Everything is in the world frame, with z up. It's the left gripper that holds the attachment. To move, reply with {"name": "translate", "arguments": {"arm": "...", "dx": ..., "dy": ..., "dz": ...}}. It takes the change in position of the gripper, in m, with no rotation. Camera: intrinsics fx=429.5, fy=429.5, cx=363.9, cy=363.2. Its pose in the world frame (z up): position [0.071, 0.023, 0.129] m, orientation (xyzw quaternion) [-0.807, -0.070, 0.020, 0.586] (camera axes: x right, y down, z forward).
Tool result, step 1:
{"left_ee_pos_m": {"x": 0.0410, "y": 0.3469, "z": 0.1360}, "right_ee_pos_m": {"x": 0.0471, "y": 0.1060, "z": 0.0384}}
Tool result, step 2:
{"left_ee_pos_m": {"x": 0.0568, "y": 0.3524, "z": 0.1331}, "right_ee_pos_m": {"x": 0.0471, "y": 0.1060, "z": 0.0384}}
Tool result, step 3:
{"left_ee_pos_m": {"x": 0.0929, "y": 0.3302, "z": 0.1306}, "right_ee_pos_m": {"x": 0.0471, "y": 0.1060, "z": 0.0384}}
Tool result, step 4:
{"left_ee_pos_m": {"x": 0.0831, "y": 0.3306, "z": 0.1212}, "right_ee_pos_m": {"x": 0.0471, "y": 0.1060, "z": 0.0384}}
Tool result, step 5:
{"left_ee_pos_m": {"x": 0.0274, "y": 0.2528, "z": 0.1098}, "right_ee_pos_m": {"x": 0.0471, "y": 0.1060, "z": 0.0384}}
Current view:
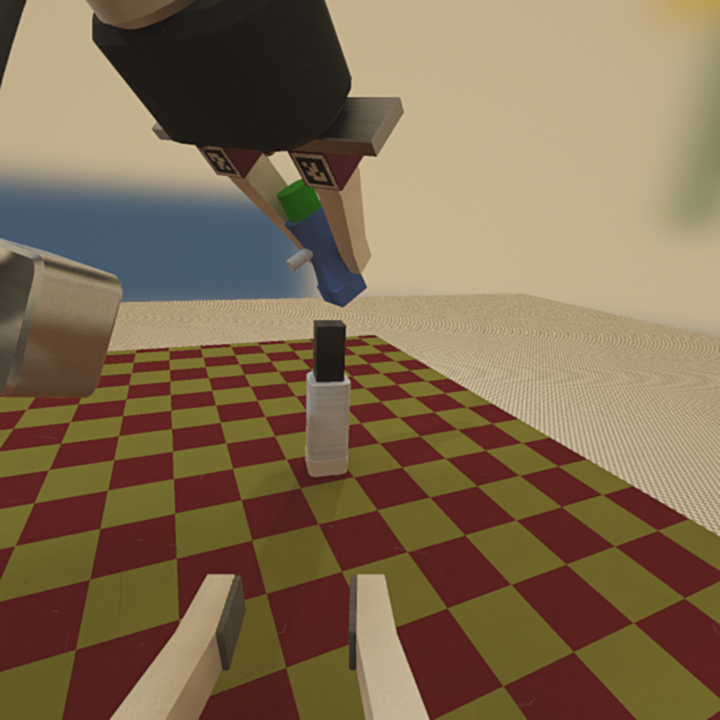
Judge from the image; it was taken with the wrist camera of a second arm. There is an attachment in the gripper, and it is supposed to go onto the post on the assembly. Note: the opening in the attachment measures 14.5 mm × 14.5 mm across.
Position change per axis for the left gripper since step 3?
{"x": -0.0655, "y": -0.0774, "z": -0.0208}

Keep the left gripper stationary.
{"name": "translate", "arguments": {"arm": "left", "dx": 0.0000, "dy": 0.0000, "dz": 0.0000}}
